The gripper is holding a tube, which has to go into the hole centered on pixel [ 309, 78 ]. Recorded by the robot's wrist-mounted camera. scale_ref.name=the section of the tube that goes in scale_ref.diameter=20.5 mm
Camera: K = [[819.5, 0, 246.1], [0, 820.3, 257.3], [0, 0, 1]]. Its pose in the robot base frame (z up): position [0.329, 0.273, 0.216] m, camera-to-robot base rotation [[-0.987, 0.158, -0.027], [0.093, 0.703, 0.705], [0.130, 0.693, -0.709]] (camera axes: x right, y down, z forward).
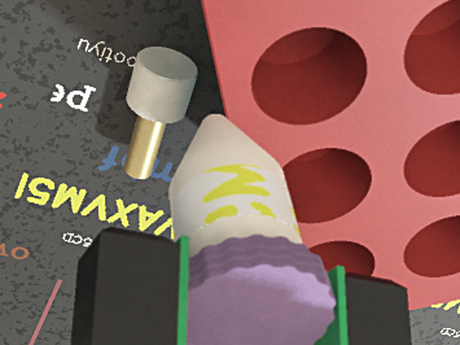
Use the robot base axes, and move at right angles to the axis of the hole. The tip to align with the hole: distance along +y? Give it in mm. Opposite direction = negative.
-4

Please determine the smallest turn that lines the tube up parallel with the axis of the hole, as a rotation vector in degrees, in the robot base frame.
[-1, 0, 0]

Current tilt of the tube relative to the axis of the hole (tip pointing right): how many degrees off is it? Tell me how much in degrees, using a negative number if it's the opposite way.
0

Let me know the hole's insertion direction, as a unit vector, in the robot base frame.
[0.00, -0.08, -1.00]

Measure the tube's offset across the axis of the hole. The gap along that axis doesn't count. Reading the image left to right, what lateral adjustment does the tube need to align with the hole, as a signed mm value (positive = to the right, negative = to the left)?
+20 mm

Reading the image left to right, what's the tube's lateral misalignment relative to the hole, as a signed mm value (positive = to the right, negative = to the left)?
-20 mm

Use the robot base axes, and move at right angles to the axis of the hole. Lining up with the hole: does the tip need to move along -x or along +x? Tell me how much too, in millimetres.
-x, 19 mm

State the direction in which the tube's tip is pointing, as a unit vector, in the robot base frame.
[0.01, -0.06, -1.00]

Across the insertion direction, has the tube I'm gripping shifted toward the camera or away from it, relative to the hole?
It has shifted away from the camera.

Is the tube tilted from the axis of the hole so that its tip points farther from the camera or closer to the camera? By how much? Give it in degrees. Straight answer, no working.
Farther, 1°

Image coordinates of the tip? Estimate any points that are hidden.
(214, 124)

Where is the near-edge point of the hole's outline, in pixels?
(300, 29)

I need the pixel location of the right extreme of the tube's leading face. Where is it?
(227, 121)

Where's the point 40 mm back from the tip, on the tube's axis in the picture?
(245, 283)

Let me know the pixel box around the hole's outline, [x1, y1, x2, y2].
[251, 27, 367, 124]

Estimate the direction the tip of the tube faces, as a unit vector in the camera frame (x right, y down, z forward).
[-0.15, -0.73, 0.67]

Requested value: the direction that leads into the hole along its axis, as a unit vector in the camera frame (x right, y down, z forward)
[-0.14, -0.74, 0.65]

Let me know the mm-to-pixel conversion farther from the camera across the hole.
4.2

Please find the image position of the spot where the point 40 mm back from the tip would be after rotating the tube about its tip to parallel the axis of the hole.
(244, 286)

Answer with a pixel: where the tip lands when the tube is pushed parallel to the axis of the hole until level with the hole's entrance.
(212, 110)
